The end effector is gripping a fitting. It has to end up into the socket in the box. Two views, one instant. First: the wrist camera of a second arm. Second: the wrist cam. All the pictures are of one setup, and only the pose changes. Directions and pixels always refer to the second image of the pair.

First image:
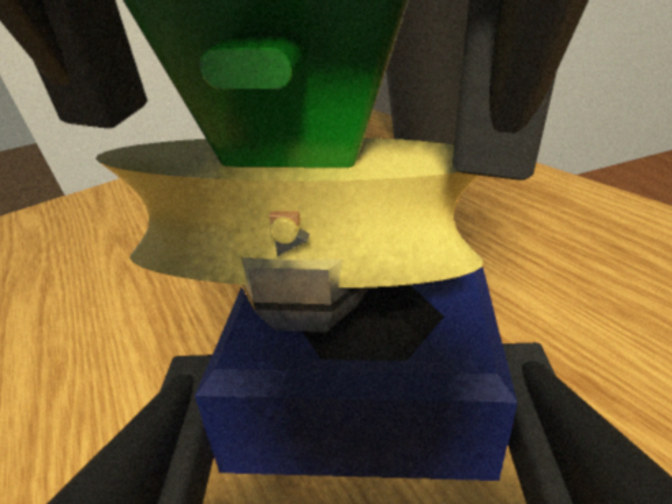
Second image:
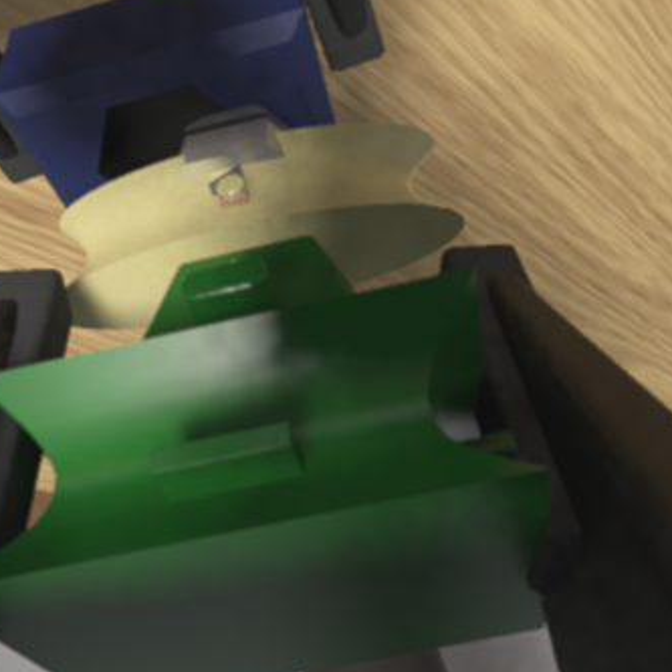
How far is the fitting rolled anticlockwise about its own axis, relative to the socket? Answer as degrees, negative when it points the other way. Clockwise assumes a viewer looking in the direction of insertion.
-1.8
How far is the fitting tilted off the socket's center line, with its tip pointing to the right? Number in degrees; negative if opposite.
0.0
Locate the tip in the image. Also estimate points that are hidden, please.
(240, 146)
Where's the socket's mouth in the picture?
(175, 152)
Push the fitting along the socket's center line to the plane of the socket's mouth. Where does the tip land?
(240, 141)
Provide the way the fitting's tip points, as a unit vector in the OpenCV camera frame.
[-0.11, -0.69, 0.72]

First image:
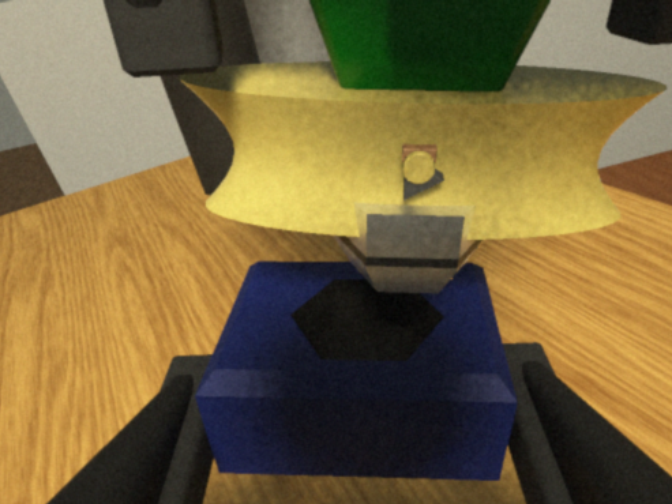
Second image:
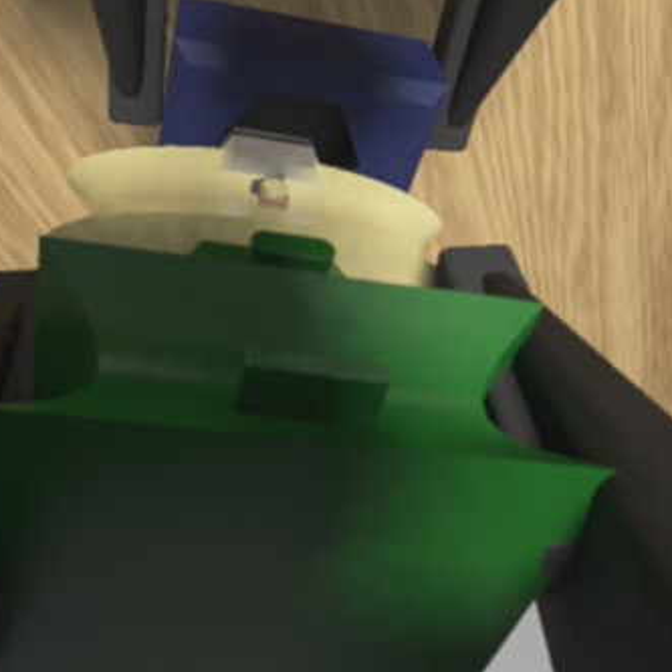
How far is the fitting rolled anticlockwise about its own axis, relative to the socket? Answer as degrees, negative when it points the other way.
+0.5
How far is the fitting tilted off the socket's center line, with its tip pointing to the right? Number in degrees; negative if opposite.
+1.1
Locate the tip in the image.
(259, 172)
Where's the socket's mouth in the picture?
(288, 153)
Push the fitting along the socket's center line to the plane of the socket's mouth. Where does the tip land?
(256, 132)
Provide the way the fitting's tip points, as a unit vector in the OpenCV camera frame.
[-0.05, -0.56, 0.83]

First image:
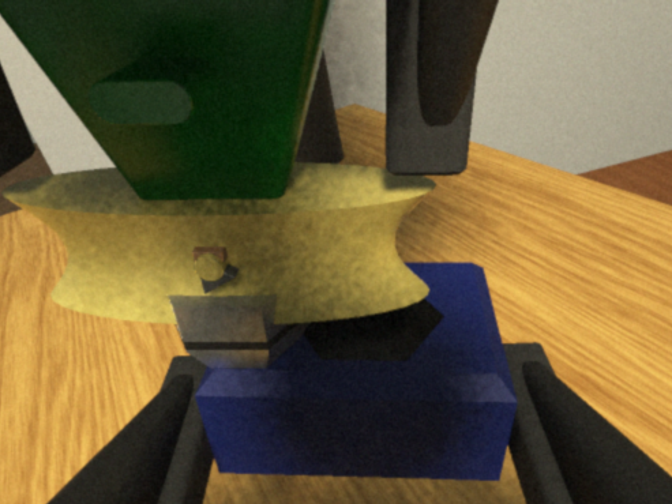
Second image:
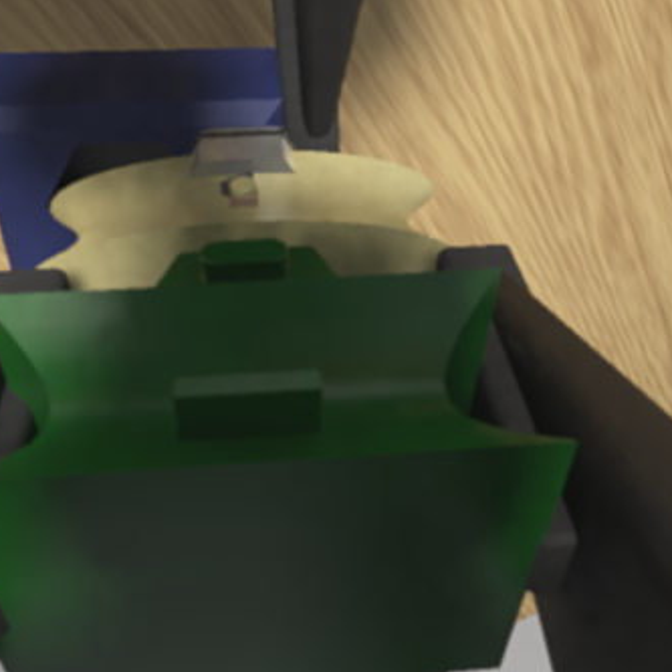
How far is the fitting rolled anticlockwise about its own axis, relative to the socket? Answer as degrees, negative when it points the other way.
+1.1
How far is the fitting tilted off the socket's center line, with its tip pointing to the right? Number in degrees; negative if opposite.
0.0
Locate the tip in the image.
(243, 166)
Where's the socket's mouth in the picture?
(128, 203)
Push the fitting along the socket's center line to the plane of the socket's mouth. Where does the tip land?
(243, 165)
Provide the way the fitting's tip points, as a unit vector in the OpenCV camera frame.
[-0.07, -0.59, 0.80]

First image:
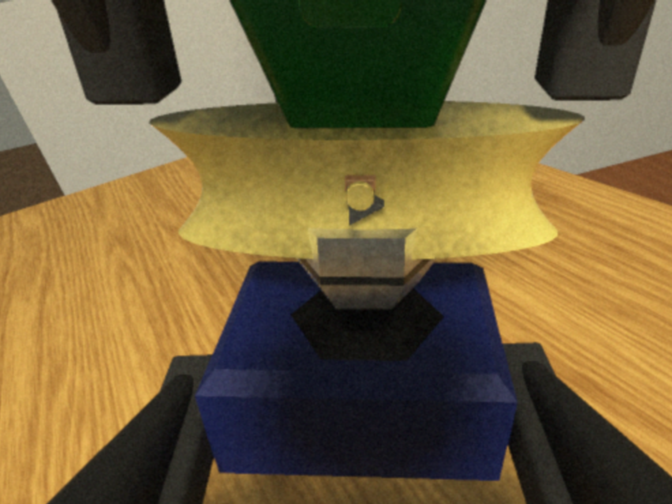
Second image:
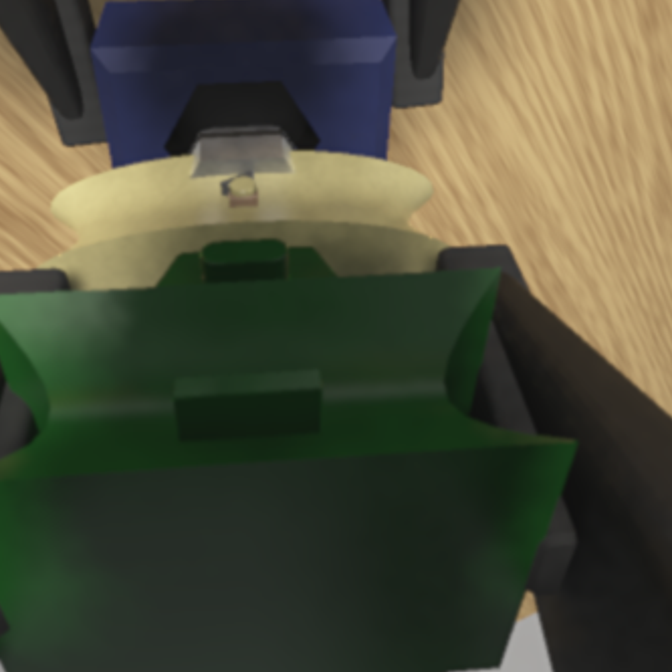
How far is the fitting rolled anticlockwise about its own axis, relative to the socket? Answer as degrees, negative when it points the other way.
0.0
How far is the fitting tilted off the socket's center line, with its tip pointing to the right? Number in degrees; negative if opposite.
0.0
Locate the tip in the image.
(243, 166)
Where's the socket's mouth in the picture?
(242, 143)
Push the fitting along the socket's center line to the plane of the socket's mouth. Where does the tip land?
(242, 143)
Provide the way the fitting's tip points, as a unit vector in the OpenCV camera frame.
[-0.07, -0.59, 0.80]
